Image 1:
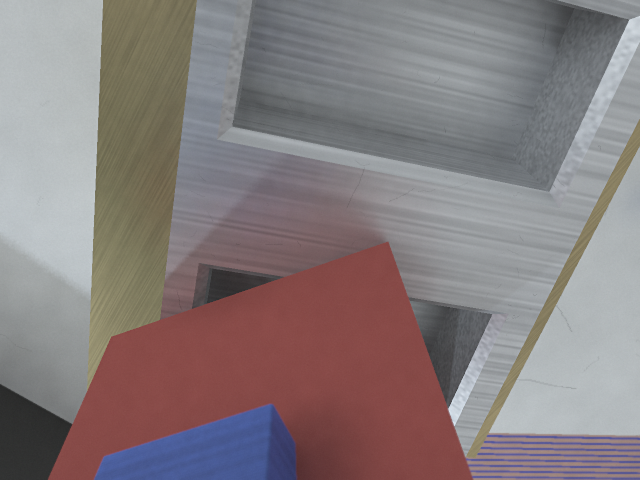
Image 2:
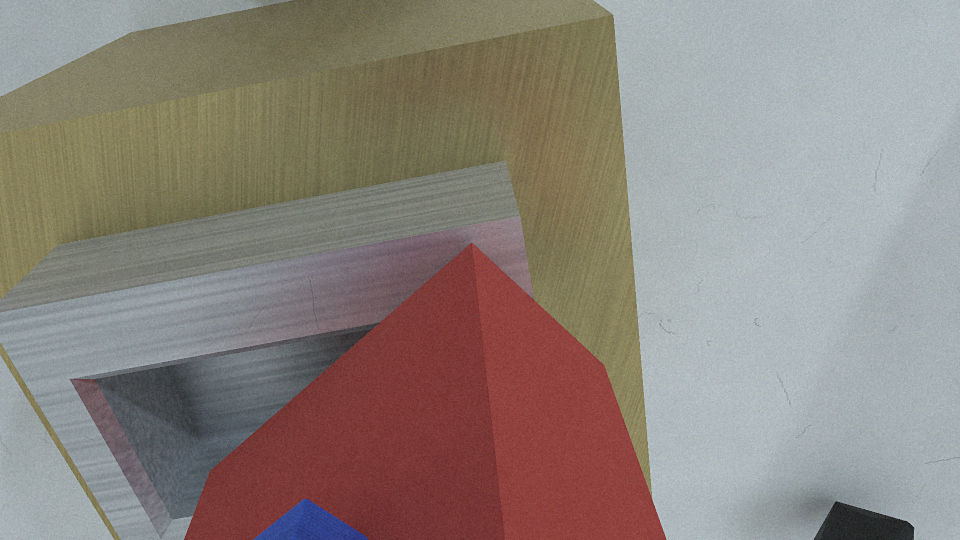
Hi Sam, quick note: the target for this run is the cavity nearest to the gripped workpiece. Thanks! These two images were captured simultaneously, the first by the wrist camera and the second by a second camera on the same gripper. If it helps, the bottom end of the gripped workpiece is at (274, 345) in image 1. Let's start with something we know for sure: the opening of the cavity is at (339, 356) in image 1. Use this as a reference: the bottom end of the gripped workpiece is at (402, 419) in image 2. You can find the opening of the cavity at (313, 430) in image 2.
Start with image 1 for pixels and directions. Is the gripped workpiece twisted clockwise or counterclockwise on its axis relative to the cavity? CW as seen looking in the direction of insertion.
Counterclockwise

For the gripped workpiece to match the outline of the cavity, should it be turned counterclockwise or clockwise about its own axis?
Clockwise

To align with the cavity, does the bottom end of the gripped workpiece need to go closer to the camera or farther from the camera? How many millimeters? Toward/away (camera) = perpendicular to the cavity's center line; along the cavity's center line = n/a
Farther, 4.2 mm

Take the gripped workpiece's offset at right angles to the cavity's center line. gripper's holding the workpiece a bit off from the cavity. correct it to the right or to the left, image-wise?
to the right

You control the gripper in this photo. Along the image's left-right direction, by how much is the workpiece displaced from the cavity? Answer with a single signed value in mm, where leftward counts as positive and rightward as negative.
+13.1 mm
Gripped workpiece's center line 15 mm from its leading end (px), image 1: (273, 400)
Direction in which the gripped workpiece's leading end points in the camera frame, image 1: [-0.06, -0.48, 0.88]
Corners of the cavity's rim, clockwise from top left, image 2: (89, 387), (481, 316), (513, 469), (168, 529)
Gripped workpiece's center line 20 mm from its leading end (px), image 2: (396, 522)
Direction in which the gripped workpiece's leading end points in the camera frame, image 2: [-0.06, -0.48, 0.88]
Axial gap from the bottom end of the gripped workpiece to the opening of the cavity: 0.1 mm
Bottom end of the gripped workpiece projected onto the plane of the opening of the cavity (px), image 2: (402, 418)
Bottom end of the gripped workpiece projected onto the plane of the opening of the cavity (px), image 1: (274, 345)
